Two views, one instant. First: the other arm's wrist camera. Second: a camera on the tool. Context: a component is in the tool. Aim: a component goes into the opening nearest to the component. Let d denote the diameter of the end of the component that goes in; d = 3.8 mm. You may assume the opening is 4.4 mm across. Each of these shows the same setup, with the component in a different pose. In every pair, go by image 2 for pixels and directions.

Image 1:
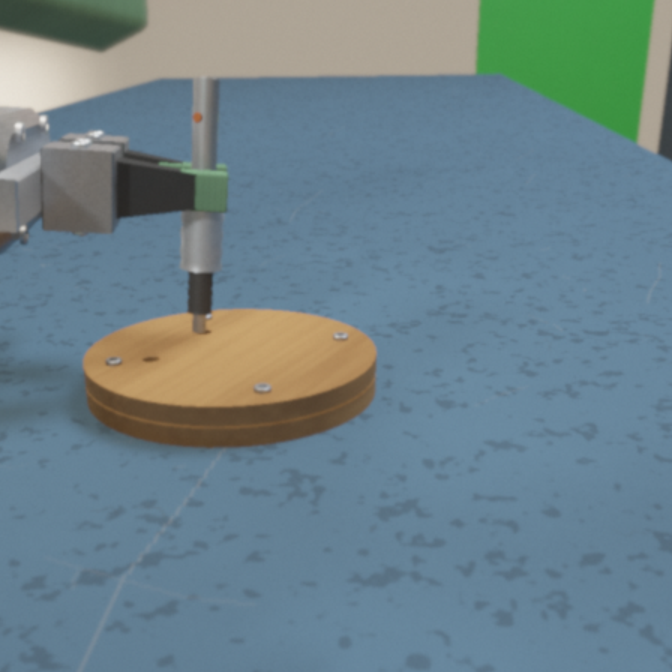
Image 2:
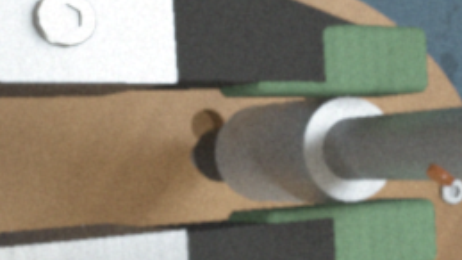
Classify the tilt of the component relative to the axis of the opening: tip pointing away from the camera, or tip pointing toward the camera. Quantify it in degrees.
Toward, 5°
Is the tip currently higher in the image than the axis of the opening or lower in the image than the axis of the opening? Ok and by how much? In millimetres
Lower, 4.1 mm
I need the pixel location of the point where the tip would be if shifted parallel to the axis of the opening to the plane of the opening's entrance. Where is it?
[200, 155]
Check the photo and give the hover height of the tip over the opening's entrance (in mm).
1.5 mm

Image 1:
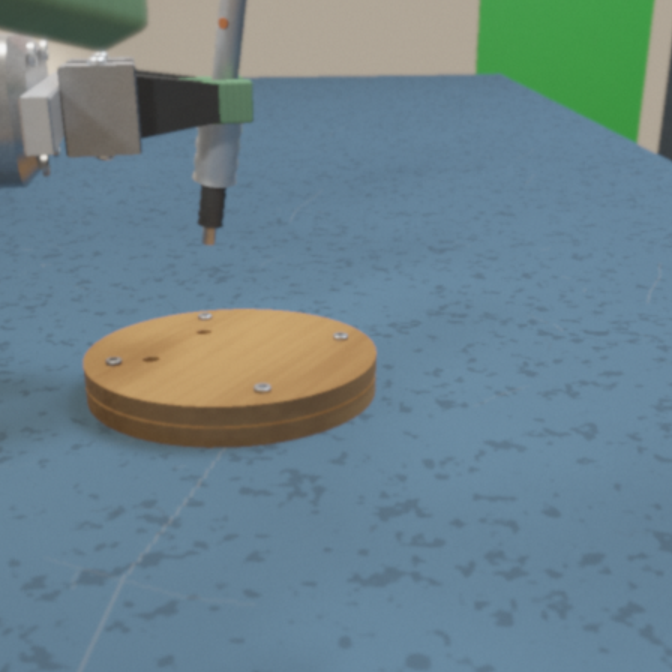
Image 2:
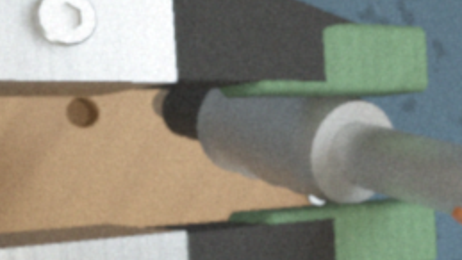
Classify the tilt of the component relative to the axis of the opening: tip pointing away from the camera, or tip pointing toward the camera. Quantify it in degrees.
Toward, 6°
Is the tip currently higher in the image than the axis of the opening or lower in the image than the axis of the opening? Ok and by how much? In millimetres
Lower, 0.6 mm
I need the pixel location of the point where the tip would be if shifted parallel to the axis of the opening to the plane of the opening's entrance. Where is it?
[101, 113]
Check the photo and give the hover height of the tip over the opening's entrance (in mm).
25.2 mm
